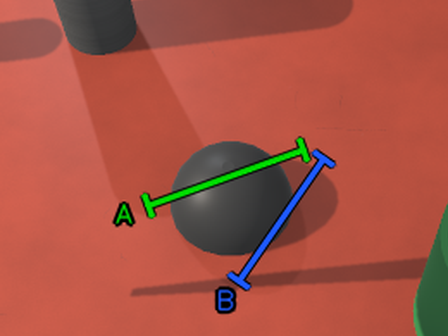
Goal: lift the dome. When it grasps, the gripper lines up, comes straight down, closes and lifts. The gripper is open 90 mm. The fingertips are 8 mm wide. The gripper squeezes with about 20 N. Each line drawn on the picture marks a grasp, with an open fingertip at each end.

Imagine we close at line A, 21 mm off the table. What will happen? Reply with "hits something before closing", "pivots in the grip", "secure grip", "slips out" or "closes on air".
slips out
